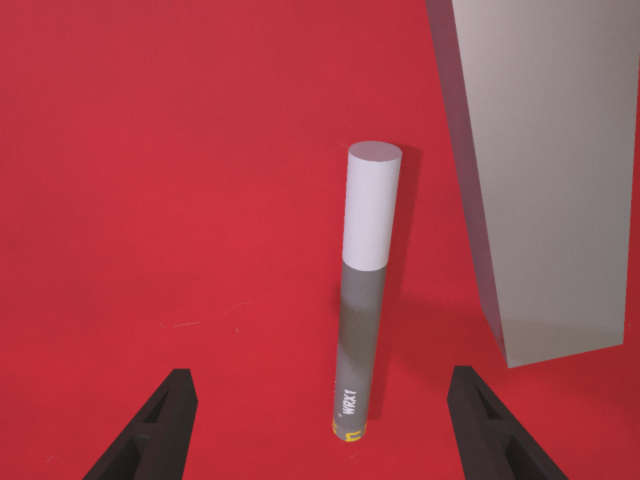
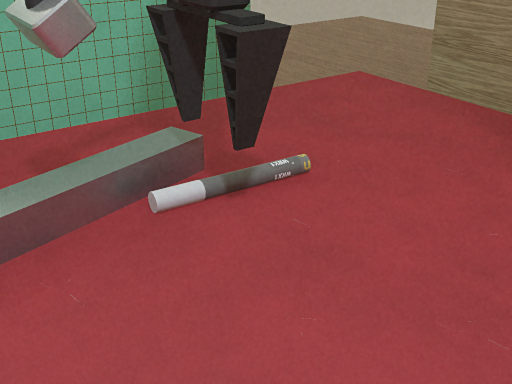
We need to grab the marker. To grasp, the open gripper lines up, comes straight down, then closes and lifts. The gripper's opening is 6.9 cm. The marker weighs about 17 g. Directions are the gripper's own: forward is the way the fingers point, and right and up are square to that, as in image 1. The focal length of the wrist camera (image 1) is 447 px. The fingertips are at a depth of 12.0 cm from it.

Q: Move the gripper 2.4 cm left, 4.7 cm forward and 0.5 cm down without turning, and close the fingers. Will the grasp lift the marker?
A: No.
